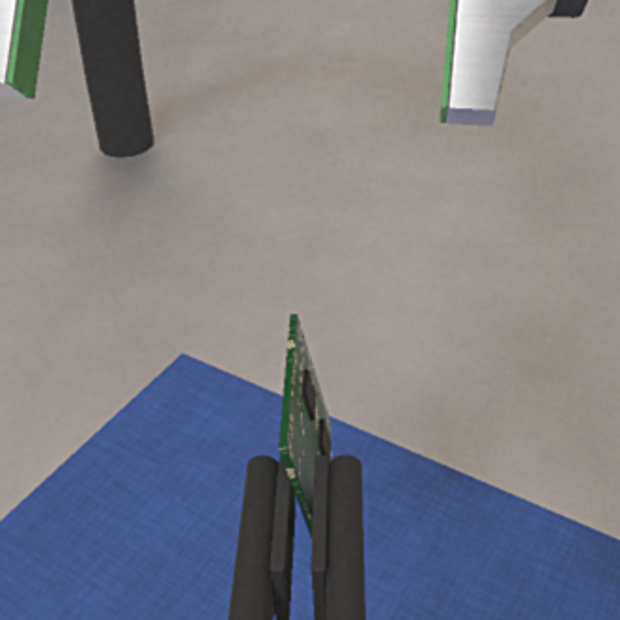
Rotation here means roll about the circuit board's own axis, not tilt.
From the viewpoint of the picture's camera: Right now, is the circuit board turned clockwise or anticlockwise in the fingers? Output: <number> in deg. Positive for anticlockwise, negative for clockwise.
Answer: 11
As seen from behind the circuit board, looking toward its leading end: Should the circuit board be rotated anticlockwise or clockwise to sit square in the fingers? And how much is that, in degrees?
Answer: Clockwise, 11 deg
